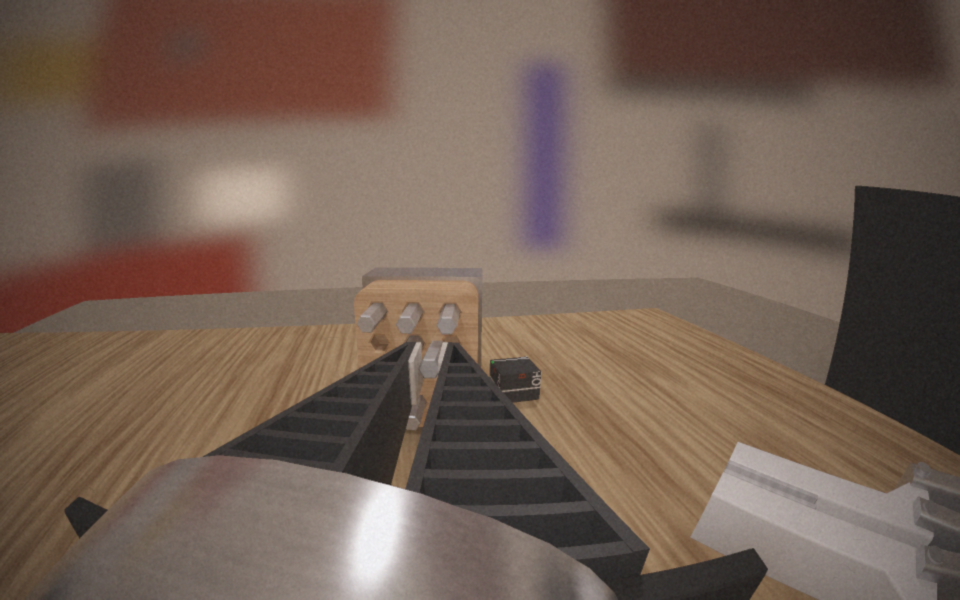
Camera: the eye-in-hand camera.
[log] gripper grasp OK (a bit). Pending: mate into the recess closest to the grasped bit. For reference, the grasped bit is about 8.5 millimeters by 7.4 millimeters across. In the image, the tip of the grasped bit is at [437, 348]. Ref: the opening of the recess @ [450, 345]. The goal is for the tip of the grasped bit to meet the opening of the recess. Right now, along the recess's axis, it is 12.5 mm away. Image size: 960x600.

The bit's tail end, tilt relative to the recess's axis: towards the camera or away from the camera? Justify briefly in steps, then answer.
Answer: If it were straight, the bit would be seen about 21° from end-on
It's seen about 15° from end-on
Its tail end leans 21 - 15 = 6° towards the camera, so its leading end points away from the camera
=> towards

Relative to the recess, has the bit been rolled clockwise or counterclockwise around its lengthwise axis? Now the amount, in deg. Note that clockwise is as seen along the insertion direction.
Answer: counterclockwise, 1 deg

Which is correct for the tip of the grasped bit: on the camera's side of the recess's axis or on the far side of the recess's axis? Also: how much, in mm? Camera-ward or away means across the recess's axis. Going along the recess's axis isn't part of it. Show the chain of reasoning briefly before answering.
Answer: Leading end at [437, 348], recess at [450, 345]
Gap along the axis ≈ 12.5 mm
Pushed straight in, it lands at [440, 339]
Its miss has a component of 3.5 px towards the camera
Scale that way ≈ 2.03 px/mm
Offset = 3.5 / 2.03 = 1.7 mm
=> camera's side, 1.7 mm
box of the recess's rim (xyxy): [441, 336, 459, 353]
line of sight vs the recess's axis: 20 deg
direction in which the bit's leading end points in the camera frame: [0.00, -0.13, 0.99]
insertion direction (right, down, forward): [0.00, -0.23, 0.97]
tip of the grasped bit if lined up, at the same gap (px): [448, 354]
